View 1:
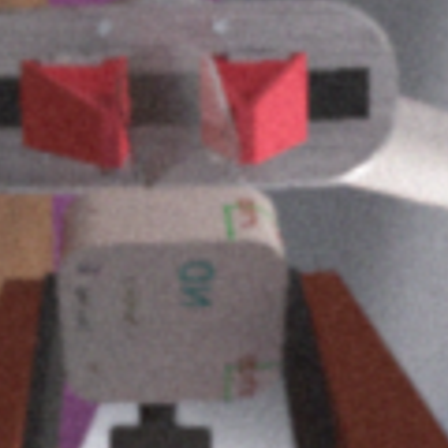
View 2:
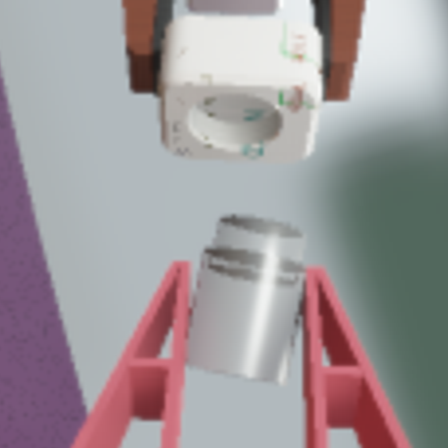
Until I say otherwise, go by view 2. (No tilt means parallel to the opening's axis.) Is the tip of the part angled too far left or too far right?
Too far right
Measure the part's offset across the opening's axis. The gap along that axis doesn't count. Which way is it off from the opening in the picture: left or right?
Right
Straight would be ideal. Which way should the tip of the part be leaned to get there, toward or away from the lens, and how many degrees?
Away from the lens, 19°
